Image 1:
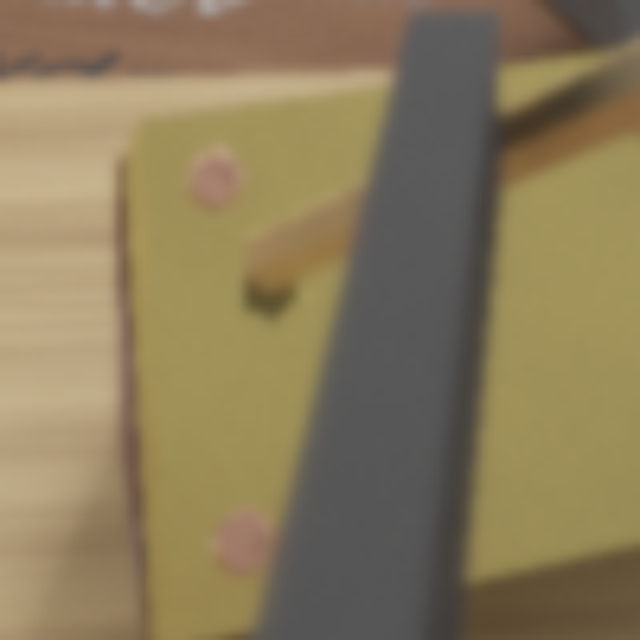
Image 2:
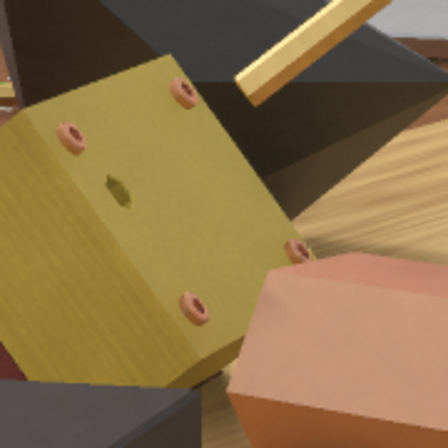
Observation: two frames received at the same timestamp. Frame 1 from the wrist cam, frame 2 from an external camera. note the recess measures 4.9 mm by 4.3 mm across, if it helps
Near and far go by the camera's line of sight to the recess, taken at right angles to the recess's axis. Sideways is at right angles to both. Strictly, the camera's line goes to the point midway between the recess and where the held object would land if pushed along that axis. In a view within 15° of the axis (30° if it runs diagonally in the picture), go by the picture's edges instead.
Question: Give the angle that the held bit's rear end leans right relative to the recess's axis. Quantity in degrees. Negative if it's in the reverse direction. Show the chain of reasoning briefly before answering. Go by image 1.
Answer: Tip at (268,259)
30 mm back along its center line: (478,160)
If it were straight, that would be at (336,190)
The difference has a component of 144.3 px right
At about 17.61 px/mm, that's 144.3 / 17.61 = 8.2 mm
Its rear end leans asin(8.2 / 30) = 16° that way, so its tip points left
Answer: 16
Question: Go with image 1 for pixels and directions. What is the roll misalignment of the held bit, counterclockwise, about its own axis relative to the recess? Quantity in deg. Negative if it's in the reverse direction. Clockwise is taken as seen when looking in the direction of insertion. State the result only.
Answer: -9
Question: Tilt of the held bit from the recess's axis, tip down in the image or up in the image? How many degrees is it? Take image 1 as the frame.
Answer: Down, 4 degrees
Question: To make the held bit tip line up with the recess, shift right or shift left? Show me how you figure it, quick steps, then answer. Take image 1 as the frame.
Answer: Tip at (268,259), recess at (271,286)
Gap along the axis ≈ 21.2 mm
Pushed straight in, it lands at (234,293)
Its miss has a component of 35.7 px left
Scale that way ≈ 12.98 px/mm
Offset = 35.7 / 12.98 = 2.8 mm
Answer: Right
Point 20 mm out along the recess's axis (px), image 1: (307,253)
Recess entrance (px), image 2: (120,192)
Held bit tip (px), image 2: (244,92)
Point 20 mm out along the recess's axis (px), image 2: (245,94)
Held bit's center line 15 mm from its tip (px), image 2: (348,12)
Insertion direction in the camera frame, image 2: [-0.73, 0.52, 0.44]
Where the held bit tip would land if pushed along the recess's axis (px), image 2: (111,197)
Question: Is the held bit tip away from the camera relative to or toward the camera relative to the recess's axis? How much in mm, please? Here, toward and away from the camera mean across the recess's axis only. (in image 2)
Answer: Toward, 2.8 mm
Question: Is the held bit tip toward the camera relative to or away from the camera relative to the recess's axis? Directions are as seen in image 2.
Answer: Toward
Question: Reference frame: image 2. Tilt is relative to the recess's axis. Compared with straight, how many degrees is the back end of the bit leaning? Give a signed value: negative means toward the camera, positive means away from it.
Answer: +16°
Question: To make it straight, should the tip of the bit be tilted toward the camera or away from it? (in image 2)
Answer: The tip should be tilted 16° away from the camera.
